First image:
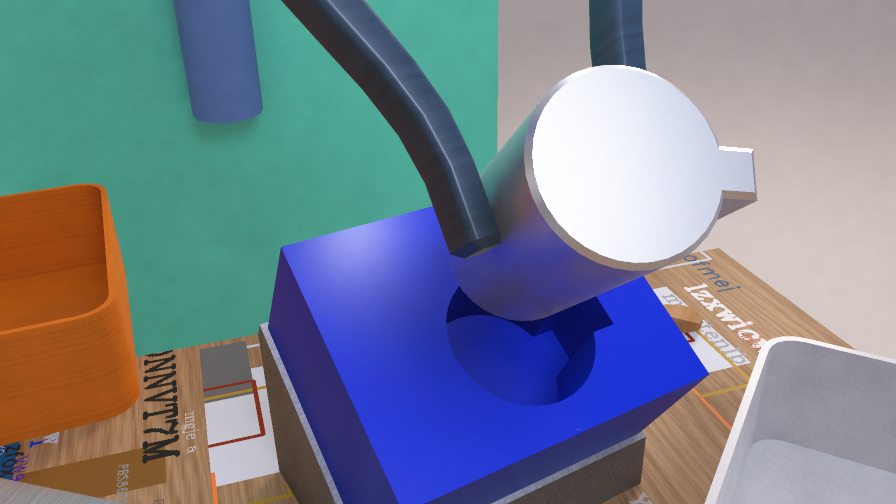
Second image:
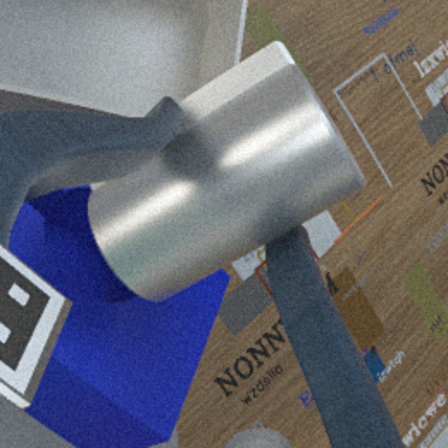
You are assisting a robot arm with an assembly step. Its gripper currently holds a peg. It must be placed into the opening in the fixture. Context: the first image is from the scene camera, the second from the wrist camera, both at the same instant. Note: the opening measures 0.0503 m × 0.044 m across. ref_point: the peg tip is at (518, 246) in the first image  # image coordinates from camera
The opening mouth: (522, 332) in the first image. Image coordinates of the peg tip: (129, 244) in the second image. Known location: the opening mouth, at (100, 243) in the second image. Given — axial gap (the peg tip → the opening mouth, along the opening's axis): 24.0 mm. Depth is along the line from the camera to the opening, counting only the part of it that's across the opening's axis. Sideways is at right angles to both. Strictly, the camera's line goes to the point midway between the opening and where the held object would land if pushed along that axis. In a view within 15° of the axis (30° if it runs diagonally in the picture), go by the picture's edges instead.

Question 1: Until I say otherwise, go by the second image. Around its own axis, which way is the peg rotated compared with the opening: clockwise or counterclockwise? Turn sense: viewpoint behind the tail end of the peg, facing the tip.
clockwise
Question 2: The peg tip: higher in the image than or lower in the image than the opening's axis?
lower
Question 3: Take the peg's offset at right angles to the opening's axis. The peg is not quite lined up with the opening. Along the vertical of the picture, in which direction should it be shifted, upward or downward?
Upward
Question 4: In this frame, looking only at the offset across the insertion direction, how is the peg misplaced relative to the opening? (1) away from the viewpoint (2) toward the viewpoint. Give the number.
2
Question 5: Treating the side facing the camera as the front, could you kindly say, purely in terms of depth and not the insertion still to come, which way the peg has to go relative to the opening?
Toward the back
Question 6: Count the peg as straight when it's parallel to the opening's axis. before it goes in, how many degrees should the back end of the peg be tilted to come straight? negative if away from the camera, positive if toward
+20°
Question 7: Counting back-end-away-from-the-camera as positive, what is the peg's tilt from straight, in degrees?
20 degrees
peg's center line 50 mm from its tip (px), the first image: (590, 192)
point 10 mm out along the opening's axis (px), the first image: (534, 314)
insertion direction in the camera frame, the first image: [-0.25, 0.55, 0.80]
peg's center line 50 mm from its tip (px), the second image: (271, 158)
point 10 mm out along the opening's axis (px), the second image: (116, 230)
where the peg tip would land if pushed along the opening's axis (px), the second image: (88, 275)
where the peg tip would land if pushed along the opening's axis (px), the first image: (491, 292)
